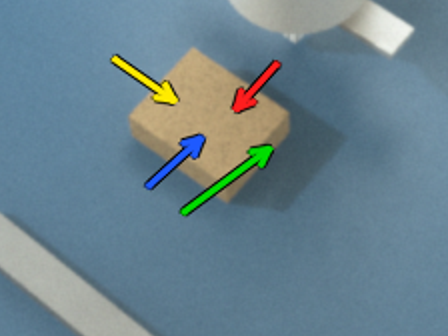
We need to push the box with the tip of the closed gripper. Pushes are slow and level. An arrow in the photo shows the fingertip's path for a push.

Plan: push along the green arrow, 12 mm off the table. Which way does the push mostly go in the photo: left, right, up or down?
right

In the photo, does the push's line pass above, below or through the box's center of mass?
Below it

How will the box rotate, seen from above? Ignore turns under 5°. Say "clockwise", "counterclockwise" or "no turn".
counterclockwise
